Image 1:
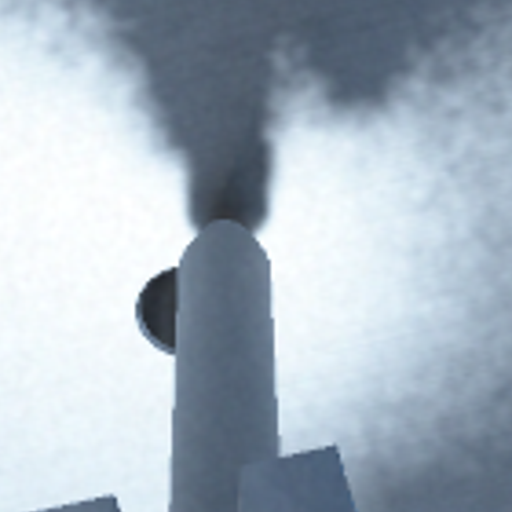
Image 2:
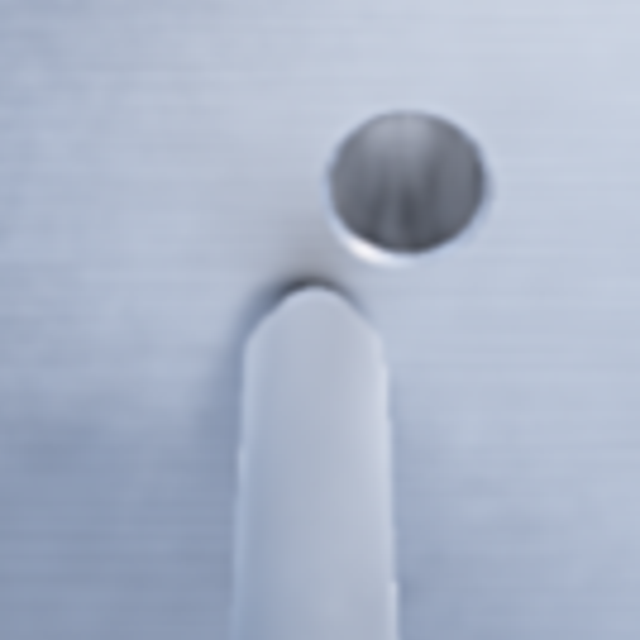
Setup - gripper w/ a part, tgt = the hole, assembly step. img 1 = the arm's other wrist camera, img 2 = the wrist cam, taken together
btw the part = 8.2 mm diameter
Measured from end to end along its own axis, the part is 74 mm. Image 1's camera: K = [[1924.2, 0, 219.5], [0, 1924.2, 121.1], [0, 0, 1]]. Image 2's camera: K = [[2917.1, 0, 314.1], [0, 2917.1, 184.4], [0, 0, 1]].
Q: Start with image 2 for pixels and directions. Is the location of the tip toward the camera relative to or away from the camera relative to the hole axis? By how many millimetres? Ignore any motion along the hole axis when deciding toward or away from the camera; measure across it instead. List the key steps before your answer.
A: Image 2: tip at (314, 323), hole at (407, 190)
Image 1: tip at (224, 242), hole at (189, 312)
Let g be the gap along the axis, d the offset away from image 2's camera, and s the offset to the right in image 2
s ≈ -5.7 mm
In image 2 it looks 7.5 mm out along the axis: 0.44 g + 0.9 d + 0.03 s = 7.5
In image 1 it looks -6.4 mm out along the axis: 0.53 g - 0.8 d + 0.27 s = -6.4
Solving: g = 2.1 mm, d = 7.5 mm
Final answer: Away, 7.5 mm

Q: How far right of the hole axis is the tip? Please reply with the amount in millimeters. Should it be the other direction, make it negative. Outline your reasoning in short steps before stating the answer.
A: Tip at (314, 323), hole at (407, 190)
Gap along the axis ≈ 2.2 mm
Pushed straight in, it lands at (314, 305)
Its miss has a component of 96.1 px left
Scale that way ≈ 16.91 px/mm
Offset = 96.1 / 16.91 = 5.7 mm
Final answer: -5.7
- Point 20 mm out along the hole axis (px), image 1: (186, 438)
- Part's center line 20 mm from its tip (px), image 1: (224, 365)
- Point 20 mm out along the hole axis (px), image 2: (418, 359)
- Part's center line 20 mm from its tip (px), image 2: (314, 506)
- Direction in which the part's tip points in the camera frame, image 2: [0.00, -0.44, 0.90]
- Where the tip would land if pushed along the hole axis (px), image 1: (224, 229)

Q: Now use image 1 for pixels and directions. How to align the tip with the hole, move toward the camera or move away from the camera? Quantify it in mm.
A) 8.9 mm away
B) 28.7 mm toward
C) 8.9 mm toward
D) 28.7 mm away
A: A

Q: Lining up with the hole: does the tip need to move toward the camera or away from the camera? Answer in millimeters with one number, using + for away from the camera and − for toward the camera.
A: 8.9
